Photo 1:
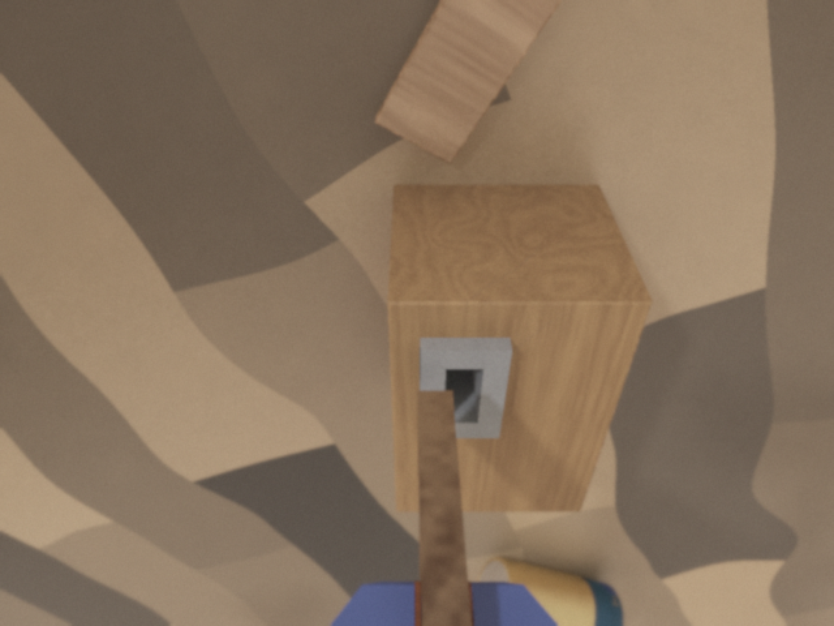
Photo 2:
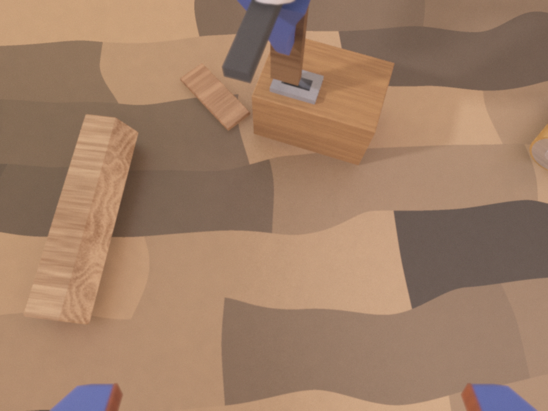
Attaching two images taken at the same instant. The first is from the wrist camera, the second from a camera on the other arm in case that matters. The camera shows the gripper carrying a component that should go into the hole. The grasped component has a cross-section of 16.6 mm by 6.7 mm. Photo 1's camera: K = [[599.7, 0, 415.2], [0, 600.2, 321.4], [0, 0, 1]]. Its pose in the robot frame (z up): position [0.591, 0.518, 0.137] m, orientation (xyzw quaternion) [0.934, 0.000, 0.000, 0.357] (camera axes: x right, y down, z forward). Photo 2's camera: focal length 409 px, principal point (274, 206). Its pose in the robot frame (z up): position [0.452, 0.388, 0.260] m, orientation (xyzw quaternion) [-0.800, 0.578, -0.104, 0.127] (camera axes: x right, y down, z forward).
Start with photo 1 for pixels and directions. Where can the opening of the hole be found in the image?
(462, 397)
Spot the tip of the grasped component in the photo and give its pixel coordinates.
(434, 418)
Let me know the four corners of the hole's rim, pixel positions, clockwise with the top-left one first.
(445, 369), (483, 369), (477, 423), (443, 423)
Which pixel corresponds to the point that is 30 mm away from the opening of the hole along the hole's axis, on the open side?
(472, 524)
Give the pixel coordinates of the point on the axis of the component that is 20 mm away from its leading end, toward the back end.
(438, 507)
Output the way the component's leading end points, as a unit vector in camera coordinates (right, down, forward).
[-0.01, -0.65, 0.76]
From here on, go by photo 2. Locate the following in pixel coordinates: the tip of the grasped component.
(286, 77)
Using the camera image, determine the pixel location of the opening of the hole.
(297, 81)
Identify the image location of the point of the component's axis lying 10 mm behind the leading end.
(286, 66)
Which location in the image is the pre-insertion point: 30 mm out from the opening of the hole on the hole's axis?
(301, 47)
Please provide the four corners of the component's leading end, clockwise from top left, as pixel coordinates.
(274, 69), (301, 76), (298, 85), (270, 78)
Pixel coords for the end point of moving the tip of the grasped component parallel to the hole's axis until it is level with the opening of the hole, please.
(285, 88)
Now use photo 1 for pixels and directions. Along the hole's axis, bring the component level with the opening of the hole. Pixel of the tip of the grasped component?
(433, 380)
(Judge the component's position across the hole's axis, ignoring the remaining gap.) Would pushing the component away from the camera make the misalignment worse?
No
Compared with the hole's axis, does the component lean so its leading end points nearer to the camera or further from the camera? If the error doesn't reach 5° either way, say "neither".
neither
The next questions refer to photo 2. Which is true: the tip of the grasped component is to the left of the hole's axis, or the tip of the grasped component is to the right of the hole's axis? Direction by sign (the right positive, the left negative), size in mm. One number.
-6.7
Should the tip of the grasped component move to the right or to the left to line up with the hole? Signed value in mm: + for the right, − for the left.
6.7
